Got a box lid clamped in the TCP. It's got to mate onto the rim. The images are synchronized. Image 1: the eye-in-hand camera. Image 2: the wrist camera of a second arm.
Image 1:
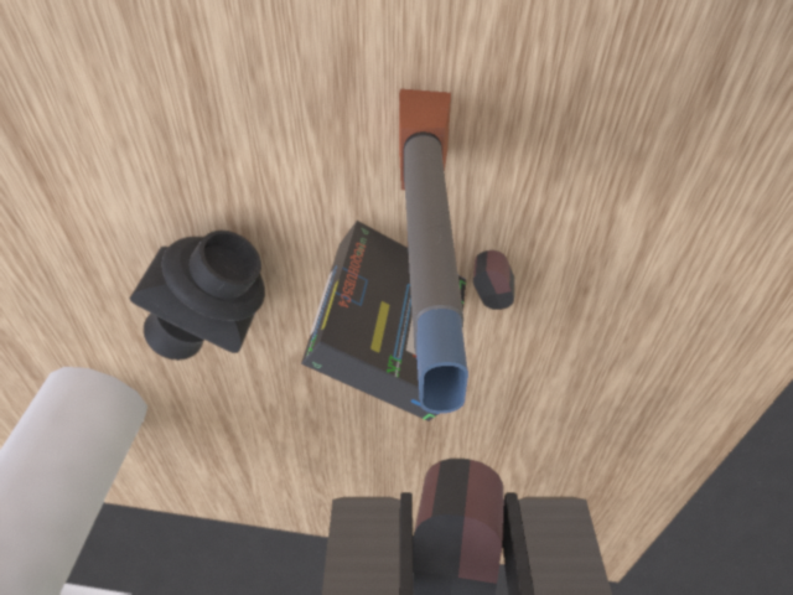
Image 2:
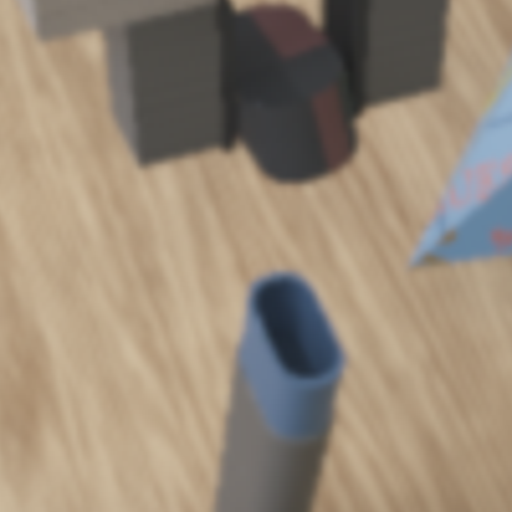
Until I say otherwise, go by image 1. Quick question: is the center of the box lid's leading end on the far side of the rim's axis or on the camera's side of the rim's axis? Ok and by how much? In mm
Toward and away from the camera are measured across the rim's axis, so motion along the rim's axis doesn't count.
10.8 mm to the camera's side

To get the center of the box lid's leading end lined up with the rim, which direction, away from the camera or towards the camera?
away

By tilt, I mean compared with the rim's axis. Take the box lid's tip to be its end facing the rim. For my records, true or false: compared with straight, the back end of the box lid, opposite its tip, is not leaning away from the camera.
True

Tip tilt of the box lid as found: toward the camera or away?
As found, the tip is tilted 20° away from the camera.

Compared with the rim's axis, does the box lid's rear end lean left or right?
left

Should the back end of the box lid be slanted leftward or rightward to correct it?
It should be slanted rightward.

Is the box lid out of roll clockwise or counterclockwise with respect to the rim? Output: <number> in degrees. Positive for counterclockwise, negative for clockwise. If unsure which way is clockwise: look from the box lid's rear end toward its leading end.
0

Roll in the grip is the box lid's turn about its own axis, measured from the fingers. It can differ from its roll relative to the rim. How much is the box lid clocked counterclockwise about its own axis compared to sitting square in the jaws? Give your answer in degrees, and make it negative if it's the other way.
-1

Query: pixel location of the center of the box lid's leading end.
(461, 507)

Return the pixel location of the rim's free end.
(443, 389)

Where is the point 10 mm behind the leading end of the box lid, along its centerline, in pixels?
(456, 552)

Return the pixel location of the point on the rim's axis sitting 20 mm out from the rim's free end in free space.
(450, 467)

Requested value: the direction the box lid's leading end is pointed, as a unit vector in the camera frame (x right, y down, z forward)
[0.17, -0.47, 0.86]

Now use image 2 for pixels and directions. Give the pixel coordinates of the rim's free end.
(296, 327)

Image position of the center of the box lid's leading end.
(293, 131)

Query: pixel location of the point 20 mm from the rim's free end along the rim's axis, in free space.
(310, 250)

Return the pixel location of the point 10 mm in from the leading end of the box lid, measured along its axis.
(277, 71)

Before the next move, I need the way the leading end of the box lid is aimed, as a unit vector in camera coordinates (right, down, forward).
[0.16, 0.69, 0.71]

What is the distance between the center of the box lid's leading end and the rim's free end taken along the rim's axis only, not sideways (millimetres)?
33.6

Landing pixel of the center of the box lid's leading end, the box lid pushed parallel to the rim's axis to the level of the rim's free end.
(270, 270)

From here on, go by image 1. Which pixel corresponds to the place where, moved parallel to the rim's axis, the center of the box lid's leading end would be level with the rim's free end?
(446, 361)

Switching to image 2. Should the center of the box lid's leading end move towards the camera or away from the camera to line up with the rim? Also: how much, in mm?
9.5 mm towards

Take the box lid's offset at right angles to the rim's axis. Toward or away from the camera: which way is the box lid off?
Away from the camera
